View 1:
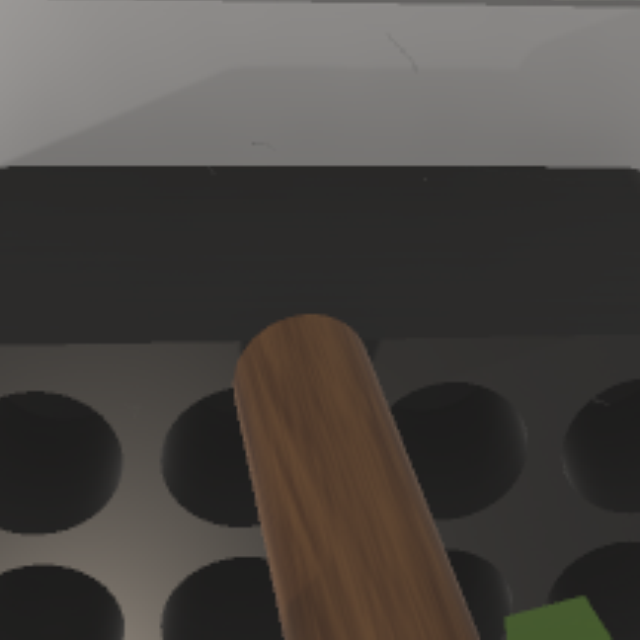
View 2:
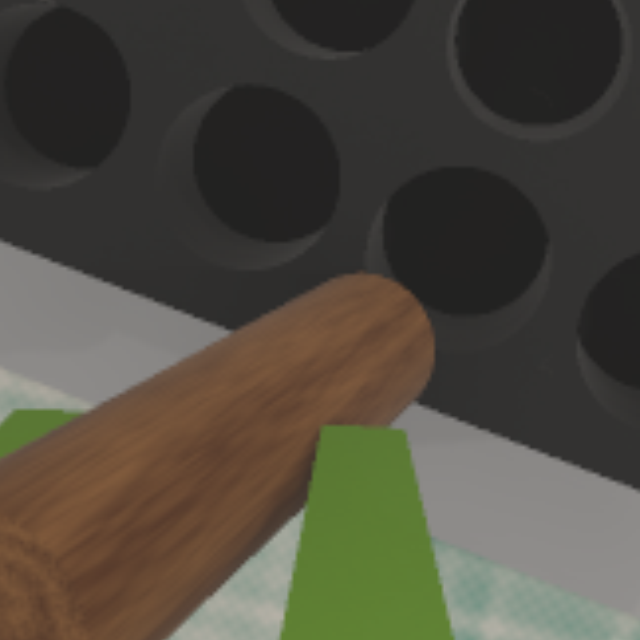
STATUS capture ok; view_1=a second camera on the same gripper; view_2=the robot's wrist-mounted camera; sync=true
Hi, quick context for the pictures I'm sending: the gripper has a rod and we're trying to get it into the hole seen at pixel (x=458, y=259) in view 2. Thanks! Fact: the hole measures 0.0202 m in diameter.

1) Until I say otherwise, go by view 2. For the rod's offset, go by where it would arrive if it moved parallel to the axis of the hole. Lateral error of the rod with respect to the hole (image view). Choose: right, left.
Left

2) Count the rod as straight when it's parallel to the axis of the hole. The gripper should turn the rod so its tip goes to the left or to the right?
So the tip goes to the left.

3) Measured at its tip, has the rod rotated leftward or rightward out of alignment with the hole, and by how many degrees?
Rightward, 9°

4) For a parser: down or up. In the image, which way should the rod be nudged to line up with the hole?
up

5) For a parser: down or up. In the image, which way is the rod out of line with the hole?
down
